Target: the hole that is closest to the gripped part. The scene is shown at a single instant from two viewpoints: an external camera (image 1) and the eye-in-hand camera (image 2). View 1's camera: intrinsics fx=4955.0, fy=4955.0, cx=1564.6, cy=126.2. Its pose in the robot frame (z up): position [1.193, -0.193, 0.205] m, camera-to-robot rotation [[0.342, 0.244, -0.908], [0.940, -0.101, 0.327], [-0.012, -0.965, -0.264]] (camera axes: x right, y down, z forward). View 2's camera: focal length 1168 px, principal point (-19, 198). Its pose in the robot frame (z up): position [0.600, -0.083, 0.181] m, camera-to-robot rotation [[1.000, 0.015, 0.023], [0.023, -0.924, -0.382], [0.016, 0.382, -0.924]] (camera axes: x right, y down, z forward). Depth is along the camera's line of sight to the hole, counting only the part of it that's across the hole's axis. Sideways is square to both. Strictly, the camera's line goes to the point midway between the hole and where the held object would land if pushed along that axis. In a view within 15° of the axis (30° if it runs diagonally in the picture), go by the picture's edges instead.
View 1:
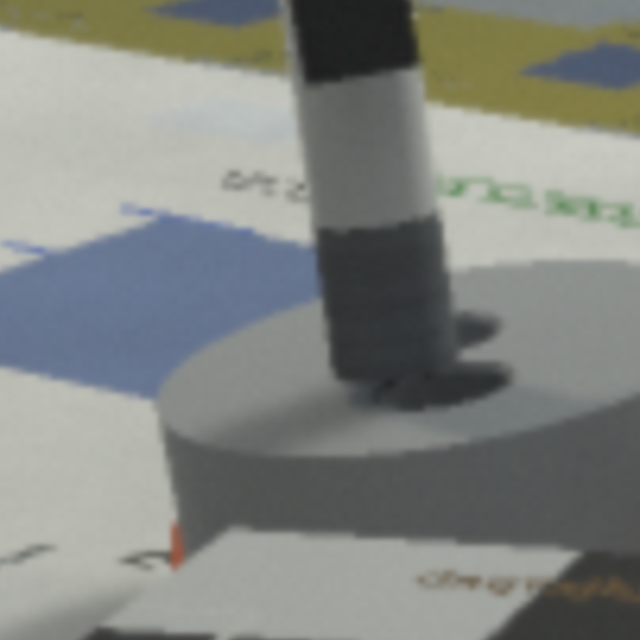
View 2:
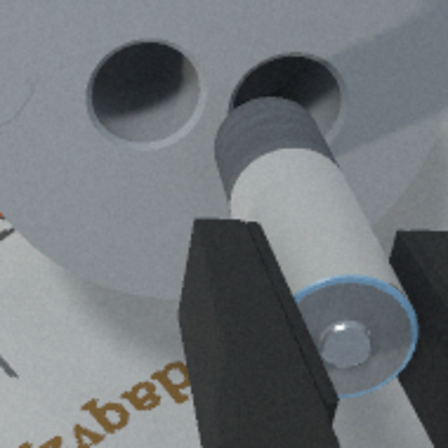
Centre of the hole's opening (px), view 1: (443, 385)
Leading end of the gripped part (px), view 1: (396, 369)
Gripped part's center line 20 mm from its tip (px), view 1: (373, 198)
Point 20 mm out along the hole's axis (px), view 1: (414, 218)
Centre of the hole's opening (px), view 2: (288, 109)
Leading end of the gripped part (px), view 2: (266, 145)
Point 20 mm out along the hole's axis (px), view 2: (327, 173)
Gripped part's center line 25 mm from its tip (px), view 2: (299, 226)
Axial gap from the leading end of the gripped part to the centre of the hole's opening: 2 mm
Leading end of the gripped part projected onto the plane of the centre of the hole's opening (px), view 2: (263, 138)
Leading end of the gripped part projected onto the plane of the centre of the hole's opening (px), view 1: (399, 386)

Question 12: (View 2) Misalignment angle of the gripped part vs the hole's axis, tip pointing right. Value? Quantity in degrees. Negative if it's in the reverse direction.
2

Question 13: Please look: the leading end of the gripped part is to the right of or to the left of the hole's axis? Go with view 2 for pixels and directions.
Left

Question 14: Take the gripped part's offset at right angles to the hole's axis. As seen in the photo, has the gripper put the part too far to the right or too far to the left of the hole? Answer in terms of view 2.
It has put it too far to the left.

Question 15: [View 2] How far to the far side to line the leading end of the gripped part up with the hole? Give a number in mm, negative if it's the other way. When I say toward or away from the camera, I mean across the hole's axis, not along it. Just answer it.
-2

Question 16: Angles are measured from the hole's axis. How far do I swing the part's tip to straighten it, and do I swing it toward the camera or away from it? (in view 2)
4°, toward the camera

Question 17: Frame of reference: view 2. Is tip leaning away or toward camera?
away

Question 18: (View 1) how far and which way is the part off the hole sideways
5 mm left

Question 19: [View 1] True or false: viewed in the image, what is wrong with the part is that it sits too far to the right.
False
